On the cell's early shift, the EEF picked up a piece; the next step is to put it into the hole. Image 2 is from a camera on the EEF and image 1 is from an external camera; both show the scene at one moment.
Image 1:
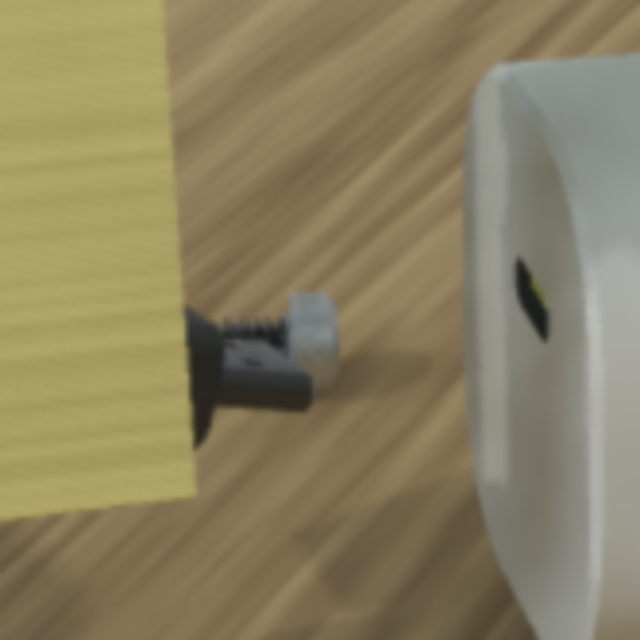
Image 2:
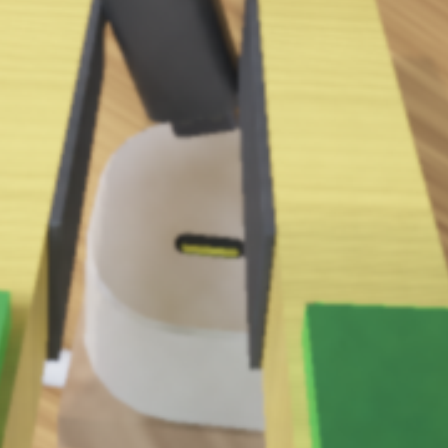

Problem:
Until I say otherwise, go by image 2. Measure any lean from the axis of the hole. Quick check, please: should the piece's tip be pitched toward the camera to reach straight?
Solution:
Yes
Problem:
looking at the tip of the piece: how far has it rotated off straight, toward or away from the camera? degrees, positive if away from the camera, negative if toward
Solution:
+15°
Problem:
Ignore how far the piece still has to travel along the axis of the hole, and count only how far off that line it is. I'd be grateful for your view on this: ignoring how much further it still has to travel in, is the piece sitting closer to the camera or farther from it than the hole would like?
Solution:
farther
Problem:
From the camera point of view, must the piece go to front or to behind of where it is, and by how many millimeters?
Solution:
To front, 3 mm
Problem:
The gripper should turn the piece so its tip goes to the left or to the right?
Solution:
So the tip goes to the left.
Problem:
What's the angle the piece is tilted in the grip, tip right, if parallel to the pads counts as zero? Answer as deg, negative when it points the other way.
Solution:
+15
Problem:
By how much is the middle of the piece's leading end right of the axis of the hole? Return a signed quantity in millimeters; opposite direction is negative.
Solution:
-1
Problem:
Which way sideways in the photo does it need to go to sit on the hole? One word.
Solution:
right
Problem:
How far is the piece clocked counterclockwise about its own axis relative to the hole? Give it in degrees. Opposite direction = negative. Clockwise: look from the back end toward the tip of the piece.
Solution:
+4
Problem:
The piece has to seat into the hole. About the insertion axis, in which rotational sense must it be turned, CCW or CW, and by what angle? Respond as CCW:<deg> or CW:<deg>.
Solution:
CW:4
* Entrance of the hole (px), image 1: [531, 299]
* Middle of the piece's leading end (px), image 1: [286, 377]
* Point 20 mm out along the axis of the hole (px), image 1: [205, 327]
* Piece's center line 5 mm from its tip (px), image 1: [211, 372]
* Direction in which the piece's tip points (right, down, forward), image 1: [0.85, 0.12, 0.51]
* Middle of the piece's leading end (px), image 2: [207, 127]
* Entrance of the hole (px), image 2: [210, 245]
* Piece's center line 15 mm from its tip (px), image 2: [179, 48]
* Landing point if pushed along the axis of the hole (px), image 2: [200, 224]
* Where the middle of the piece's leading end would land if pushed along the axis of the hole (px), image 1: [537, 355]
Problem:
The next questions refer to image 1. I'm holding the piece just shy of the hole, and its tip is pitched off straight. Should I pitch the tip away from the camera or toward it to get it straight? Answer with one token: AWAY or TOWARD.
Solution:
TOWARD
